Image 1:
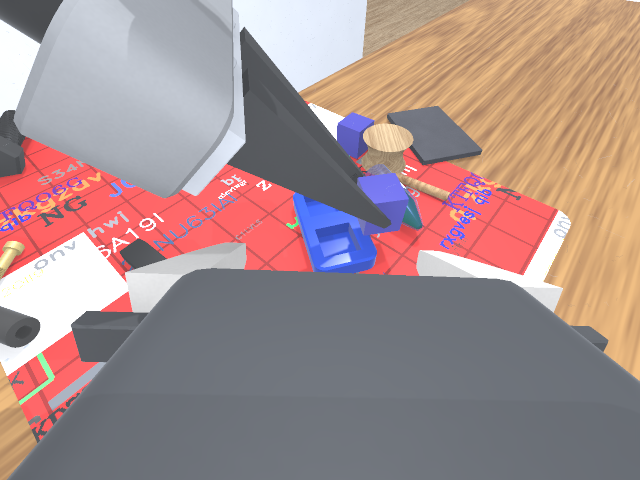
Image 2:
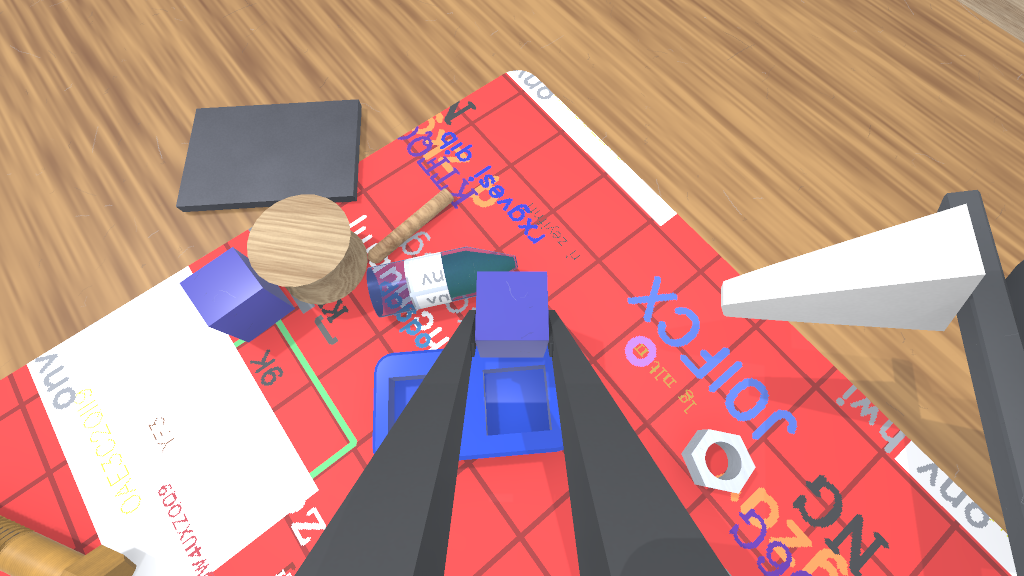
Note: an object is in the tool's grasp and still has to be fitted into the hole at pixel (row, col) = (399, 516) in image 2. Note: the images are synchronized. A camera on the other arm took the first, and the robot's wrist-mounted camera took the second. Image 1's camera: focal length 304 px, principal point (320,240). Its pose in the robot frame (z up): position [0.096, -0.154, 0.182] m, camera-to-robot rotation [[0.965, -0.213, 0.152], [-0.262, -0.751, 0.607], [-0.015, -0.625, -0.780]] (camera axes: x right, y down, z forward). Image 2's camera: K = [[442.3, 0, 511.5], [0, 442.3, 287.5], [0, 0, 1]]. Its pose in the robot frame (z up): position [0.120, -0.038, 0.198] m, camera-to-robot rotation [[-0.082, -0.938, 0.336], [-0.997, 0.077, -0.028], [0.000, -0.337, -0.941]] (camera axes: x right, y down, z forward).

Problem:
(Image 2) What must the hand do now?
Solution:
Turn the object 5° counterclockwise, as seen from its back end. Shift the object 1.7 mm right and 24.0 mm down in the image. Then push it straight in.
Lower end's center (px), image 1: (376,219)
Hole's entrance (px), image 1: (337,239)
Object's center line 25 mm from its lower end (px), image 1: (382,188)
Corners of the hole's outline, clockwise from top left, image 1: (314,229), (349,222), (361,249), (324,258)
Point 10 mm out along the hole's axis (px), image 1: (337,228)
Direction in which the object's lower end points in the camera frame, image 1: [0.00, 0.62, 0.78]
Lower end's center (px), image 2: (511,327)
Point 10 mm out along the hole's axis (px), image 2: (516,396)
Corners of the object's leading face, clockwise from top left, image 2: (481,298), (541,298), (543,357), (480,357)
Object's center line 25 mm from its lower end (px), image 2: (512,305)
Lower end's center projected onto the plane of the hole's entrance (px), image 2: (511,334)
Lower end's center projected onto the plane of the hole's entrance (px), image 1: (373,231)
